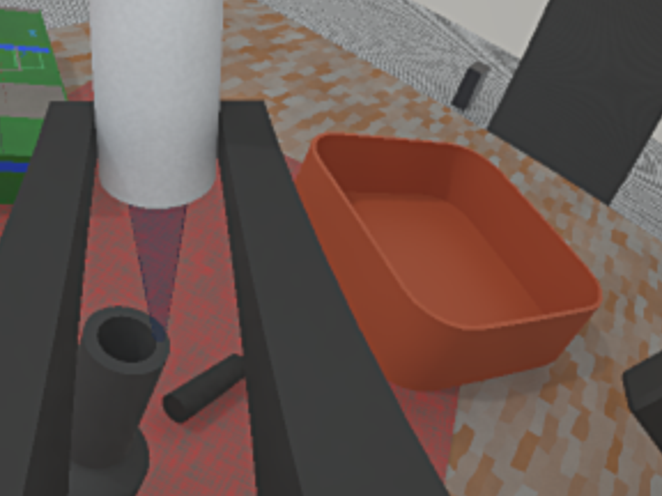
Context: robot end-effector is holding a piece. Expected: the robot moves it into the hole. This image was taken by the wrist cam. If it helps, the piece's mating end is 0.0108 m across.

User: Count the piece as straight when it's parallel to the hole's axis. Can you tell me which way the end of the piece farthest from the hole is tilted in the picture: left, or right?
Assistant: Left
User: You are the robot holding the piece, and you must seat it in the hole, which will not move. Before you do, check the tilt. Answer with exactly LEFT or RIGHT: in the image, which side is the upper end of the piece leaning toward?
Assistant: LEFT
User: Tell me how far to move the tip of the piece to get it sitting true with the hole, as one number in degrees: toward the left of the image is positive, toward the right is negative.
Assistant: 14°
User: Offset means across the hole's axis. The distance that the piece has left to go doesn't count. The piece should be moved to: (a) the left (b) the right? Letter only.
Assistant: a
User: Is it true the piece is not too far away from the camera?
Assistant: Yes
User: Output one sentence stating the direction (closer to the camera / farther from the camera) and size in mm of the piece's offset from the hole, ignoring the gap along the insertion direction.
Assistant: The piece is 2 mm closer to the camera.
